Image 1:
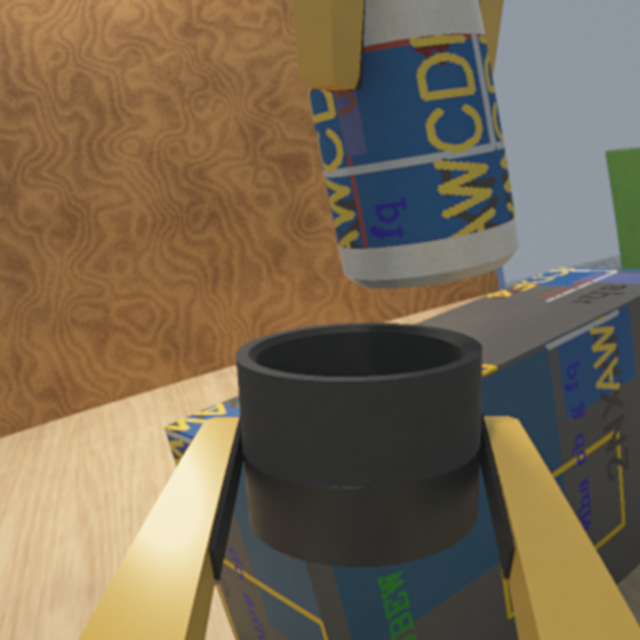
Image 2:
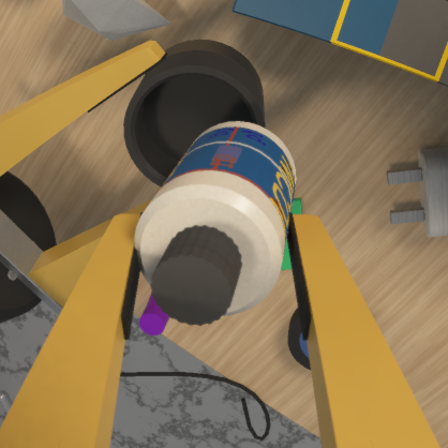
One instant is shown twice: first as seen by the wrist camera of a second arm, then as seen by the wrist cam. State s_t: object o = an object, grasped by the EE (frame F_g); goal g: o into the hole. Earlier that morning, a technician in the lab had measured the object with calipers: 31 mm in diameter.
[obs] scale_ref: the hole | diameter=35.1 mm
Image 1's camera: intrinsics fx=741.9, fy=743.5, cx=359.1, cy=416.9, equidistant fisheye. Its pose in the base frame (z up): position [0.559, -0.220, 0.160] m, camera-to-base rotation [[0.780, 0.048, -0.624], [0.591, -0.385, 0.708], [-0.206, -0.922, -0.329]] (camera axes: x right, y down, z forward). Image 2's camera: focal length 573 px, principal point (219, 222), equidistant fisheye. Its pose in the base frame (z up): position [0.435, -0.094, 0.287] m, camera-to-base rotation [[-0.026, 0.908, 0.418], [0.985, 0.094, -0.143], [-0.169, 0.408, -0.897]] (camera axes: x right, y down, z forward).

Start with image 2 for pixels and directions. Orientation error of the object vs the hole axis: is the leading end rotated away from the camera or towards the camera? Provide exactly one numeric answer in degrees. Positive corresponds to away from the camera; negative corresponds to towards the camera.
5

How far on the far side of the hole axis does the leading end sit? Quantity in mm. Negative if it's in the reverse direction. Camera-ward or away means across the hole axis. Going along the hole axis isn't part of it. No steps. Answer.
5

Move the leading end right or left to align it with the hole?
left

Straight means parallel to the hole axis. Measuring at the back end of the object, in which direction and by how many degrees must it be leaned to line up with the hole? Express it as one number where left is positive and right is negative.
-8°

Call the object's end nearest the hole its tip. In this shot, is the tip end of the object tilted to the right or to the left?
It's tilted to the right.
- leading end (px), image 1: (433, 268)
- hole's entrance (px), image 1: (358, 347)
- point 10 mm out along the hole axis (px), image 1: (357, 288)
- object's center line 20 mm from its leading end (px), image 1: (413, 155)
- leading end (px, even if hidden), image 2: (240, 173)
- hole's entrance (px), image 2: (193, 133)
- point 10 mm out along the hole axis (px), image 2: (190, 148)
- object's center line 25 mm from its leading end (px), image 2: (224, 211)
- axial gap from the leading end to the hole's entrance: 12 mm
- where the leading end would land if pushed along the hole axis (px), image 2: (241, 154)
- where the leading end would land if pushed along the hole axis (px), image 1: (433, 335)

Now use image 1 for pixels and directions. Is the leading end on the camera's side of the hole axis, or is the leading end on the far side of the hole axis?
far side

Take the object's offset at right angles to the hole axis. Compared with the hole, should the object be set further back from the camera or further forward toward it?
Further forward
